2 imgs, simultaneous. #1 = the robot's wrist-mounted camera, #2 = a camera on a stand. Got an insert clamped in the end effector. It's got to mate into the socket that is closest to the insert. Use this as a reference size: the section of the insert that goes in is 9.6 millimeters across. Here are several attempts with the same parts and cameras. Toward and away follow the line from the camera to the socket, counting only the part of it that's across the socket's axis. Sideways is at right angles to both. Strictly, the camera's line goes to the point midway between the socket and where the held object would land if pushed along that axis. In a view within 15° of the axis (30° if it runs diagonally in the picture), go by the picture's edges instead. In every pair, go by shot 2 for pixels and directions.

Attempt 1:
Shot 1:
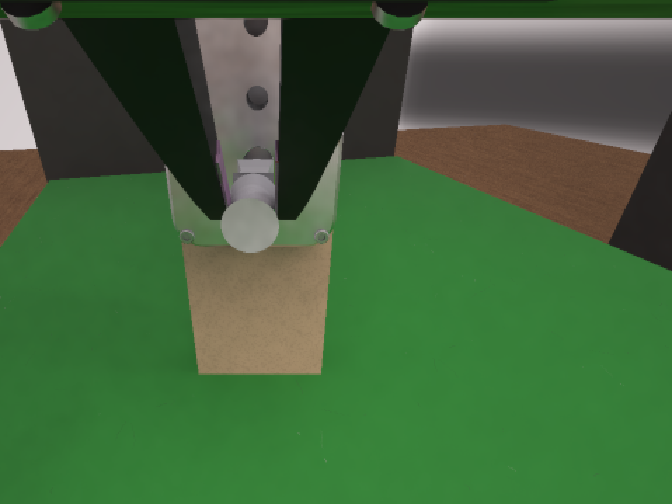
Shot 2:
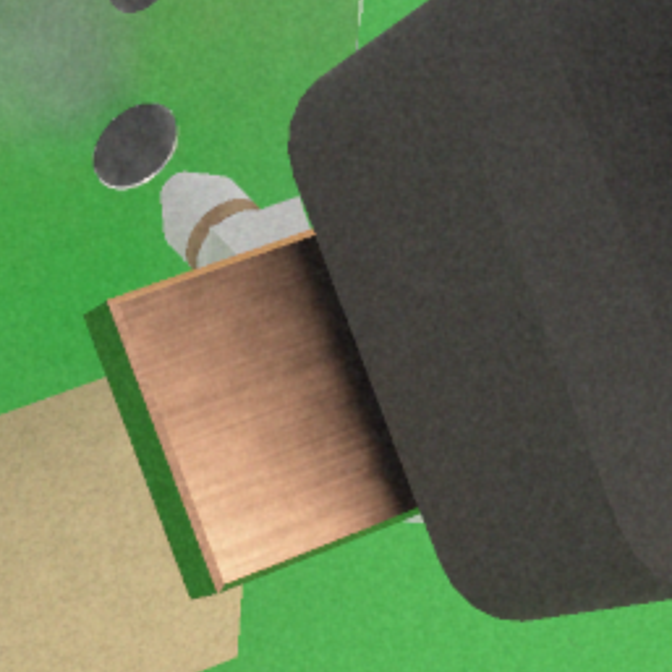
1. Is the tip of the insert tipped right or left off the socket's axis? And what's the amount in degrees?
0°

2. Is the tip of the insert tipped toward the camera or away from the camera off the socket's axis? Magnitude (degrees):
0°
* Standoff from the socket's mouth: 9.4 mm

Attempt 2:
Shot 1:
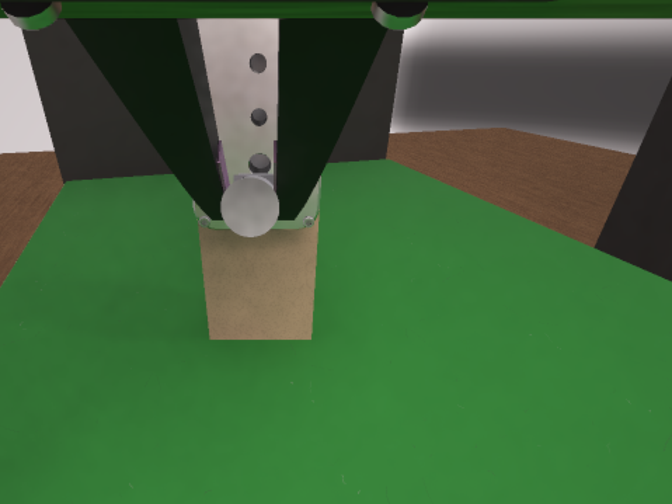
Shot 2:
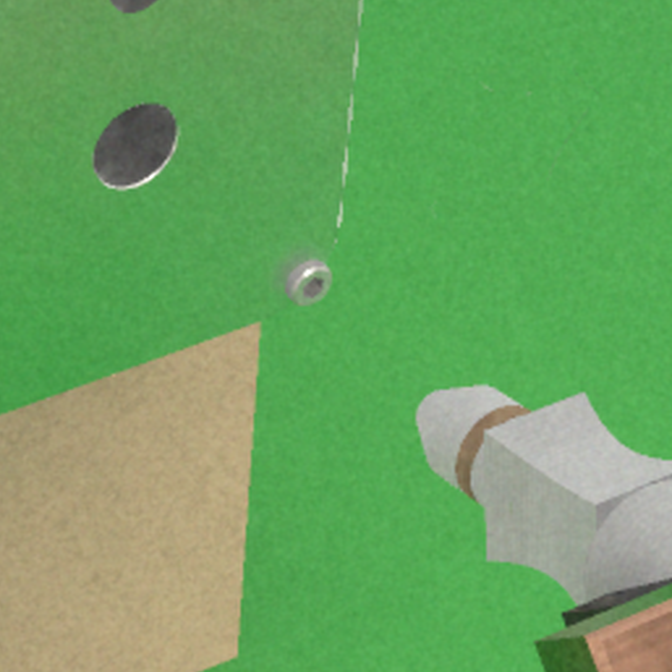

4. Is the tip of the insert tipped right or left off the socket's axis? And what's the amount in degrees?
8° left

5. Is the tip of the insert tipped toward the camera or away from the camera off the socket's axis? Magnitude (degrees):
11° away
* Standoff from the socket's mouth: 56.6 mm
